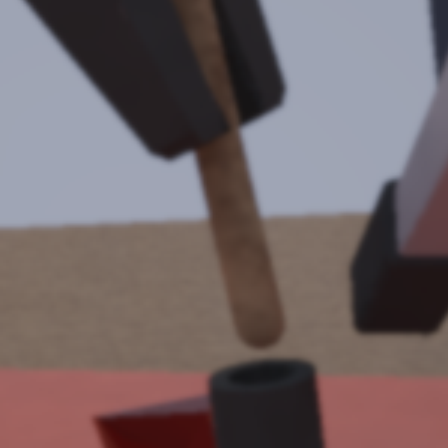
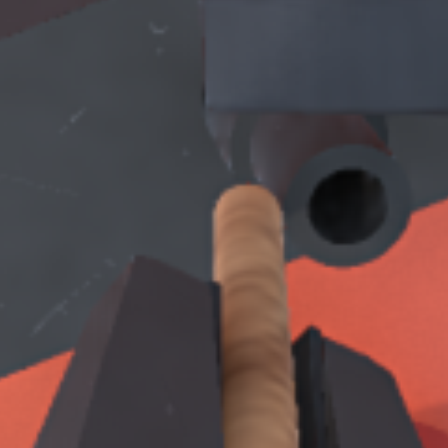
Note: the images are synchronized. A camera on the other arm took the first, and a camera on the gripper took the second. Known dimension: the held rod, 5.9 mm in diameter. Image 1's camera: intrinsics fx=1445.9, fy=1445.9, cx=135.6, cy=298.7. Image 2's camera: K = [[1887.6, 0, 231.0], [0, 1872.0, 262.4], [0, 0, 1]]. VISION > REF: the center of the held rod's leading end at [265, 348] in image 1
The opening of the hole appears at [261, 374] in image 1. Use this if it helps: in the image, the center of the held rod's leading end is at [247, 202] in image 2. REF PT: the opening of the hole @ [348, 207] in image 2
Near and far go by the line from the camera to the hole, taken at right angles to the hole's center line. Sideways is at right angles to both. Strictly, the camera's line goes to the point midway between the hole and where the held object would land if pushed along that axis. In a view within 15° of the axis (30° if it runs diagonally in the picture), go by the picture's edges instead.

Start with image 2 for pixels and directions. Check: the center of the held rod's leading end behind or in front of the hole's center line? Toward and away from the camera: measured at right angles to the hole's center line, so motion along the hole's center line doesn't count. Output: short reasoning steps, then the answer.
Image 2: leading end at [247, 202], hole at [348, 207]
Image 1: leading end at [265, 348], hole at [261, 374]
Let g be the gap along the axis, d the offset away from image 2's camera, and s the offset to the right in image 2
s ≈ -7.6 mm
In image 2 it looks -5.2 mm out along the axis: 0.41 g + 0.91 d + 0.05 s = -5.2
In image 1 it looks 2.9 mm out along the axis: 0.96 g - 0.14 d - 0.25 s = 2.9
Solving: g = 0.3 mm, d = -5.4 mm
=> in front

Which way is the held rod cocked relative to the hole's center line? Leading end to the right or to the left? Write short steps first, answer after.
Leading end at [247, 202]
30 mm back along its center line: [254, 378]
If it were straight, that would be at [318, 341]
The difference has a component of 74.2 px to the left
At about 13.43 px/mm, that's 74.2 / 13.43 = 5.5 mm
Its tail end leans asin(5.5 / 30) = 11° that way, so its leading end points to the right
=> right

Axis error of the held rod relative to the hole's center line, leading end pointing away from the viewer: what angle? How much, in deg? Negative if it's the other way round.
-1
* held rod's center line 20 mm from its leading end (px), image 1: [225, 178]
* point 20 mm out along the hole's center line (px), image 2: [404, 293]
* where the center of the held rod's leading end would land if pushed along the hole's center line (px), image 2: [246, 201]
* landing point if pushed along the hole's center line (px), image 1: [265, 350]
